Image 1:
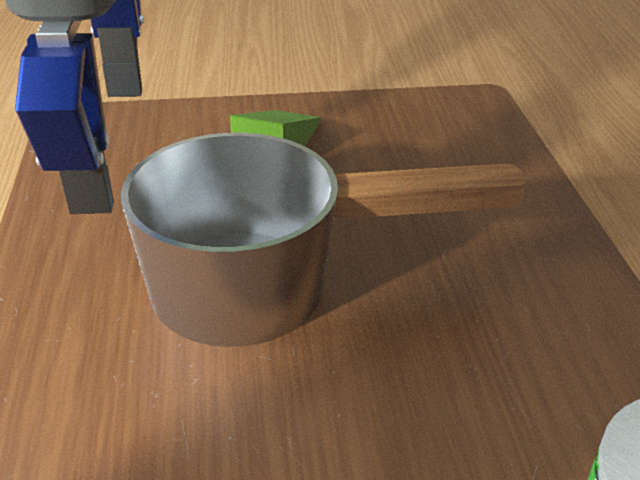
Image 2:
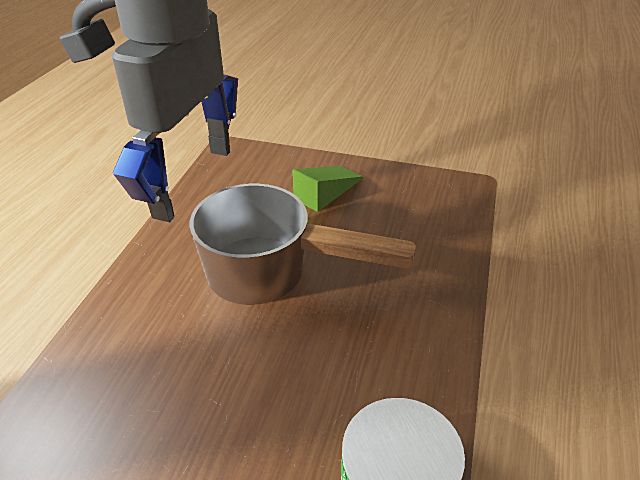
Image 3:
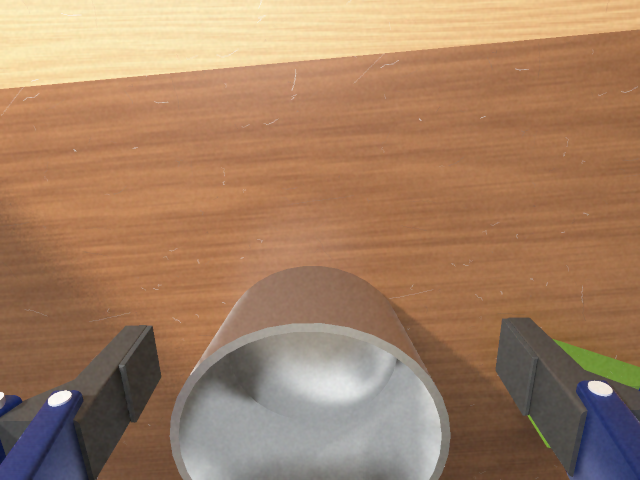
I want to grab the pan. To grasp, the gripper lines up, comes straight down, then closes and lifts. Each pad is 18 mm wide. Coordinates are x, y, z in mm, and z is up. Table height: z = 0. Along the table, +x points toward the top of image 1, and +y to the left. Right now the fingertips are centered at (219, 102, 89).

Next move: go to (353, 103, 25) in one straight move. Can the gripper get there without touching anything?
No
